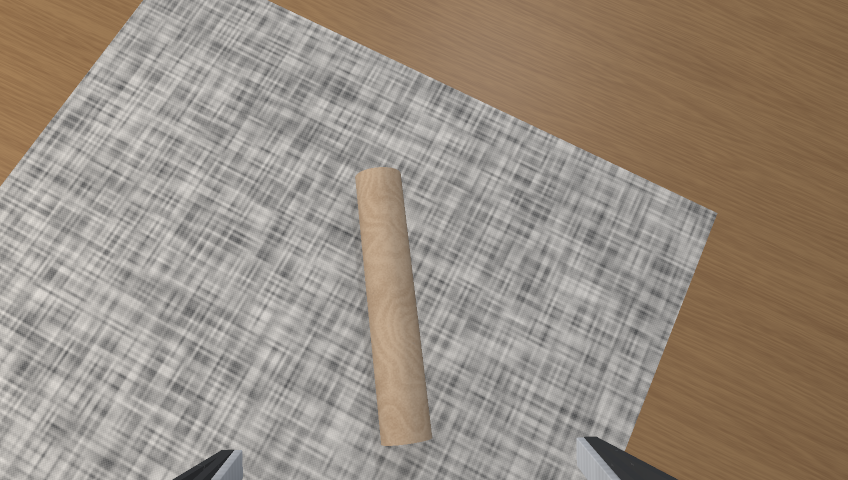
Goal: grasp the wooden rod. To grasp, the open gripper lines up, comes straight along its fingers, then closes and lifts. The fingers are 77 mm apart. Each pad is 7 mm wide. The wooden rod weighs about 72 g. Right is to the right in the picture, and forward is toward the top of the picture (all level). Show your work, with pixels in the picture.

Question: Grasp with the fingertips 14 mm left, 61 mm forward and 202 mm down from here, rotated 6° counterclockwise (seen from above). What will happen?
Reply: Open fingertips: [325, 313] and [448, 298]
Their height above the table: 17 mm
Way in: clear.
The fingers overlap it by 15 mm from their tips.
Width at the pads: 29 mm
Once gripped, the pads press on it about 5° from head-on.
Weight: about 72 g
Center of mass: [391, 300]
The pads can hold that.
Answer: It's held firmly, and lifts cleanly.
